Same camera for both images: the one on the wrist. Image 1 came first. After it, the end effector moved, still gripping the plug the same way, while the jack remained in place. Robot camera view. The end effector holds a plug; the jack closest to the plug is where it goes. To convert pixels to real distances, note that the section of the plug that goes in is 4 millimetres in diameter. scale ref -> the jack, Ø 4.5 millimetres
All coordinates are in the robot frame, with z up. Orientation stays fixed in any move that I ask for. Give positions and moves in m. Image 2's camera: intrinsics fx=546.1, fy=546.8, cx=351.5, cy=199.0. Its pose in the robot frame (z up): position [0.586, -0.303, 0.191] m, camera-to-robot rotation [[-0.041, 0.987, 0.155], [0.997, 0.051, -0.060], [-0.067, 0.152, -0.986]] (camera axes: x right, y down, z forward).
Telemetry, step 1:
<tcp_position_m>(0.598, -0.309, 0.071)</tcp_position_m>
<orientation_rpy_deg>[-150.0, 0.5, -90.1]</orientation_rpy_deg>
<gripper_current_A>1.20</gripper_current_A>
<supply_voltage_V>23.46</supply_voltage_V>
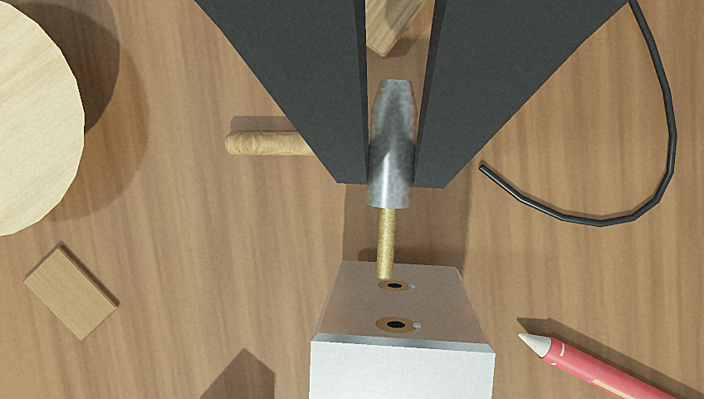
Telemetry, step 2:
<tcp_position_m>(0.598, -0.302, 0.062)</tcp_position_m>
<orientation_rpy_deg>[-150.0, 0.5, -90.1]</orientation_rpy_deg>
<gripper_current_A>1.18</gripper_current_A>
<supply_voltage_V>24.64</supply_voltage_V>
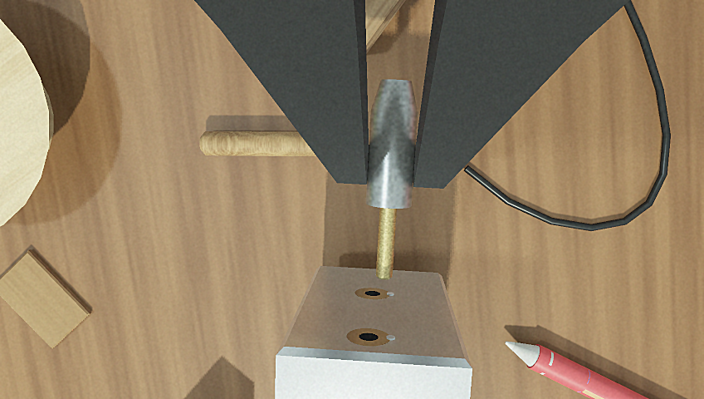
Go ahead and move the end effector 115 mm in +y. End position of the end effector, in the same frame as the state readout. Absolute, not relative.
(0.598, -0.187, 0.062)
